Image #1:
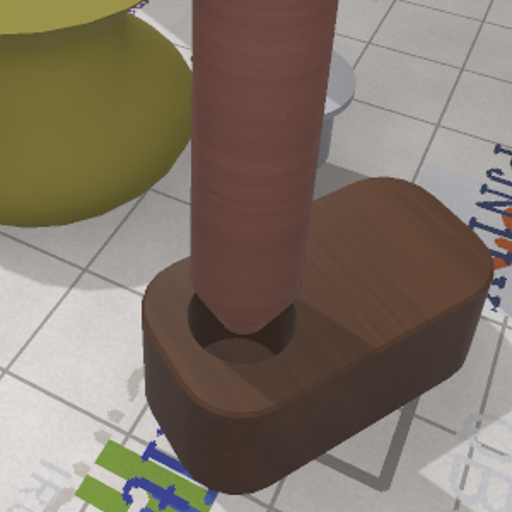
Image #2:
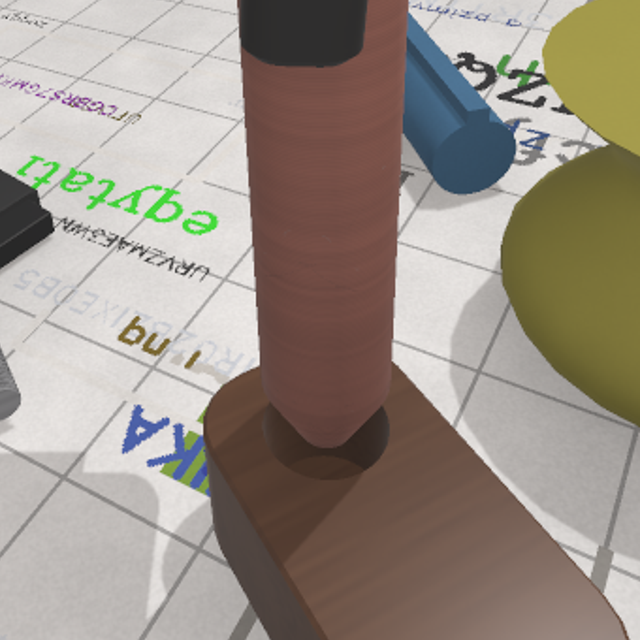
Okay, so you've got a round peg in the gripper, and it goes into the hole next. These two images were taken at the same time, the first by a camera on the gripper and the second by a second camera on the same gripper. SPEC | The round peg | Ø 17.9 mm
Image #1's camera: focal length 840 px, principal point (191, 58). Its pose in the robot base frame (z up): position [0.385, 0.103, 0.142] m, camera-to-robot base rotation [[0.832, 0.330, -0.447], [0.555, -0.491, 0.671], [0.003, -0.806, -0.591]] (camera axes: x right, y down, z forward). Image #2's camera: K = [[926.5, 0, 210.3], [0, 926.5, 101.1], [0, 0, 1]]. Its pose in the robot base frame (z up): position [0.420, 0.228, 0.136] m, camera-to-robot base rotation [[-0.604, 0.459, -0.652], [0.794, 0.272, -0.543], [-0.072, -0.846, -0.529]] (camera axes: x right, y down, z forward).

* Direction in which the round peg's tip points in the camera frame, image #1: [-0.01, 0.81, 0.59]
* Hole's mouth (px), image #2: (325, 424)
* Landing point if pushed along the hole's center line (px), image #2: (325, 426)
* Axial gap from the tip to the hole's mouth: 0.2 mm
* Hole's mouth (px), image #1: (241, 315)
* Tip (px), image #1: (243, 314)
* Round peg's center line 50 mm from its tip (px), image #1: (259, 78)
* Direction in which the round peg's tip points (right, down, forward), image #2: [0.07, 0.84, 0.53]
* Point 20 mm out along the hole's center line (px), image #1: (246, 234)
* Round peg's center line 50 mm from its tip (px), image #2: (323, 142)
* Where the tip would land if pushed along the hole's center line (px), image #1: (243, 315)
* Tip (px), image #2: (325, 425)
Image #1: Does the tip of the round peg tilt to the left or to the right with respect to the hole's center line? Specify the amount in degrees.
0 degrees
